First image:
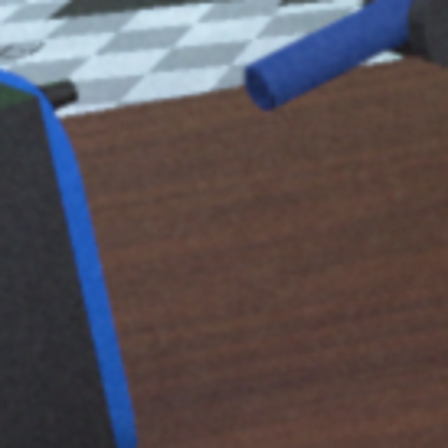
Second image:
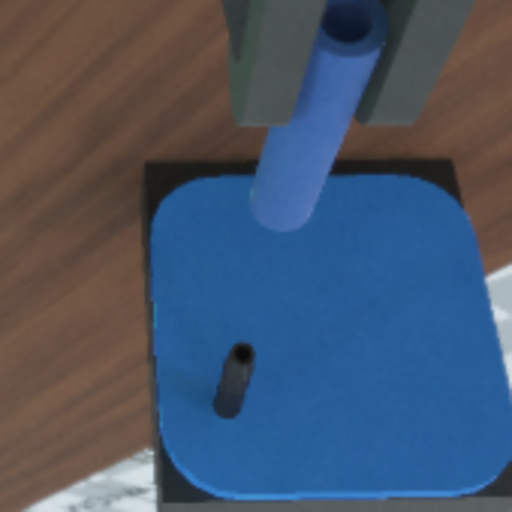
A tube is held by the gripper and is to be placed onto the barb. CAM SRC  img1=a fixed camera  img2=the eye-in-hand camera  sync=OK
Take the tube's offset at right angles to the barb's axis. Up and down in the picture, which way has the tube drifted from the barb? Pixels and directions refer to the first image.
Down
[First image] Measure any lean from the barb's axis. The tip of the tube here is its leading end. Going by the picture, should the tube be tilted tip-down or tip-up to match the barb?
tip-up
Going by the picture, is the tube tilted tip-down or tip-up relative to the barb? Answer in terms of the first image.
tip-down
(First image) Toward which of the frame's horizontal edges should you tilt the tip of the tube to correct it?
Toward the top edge
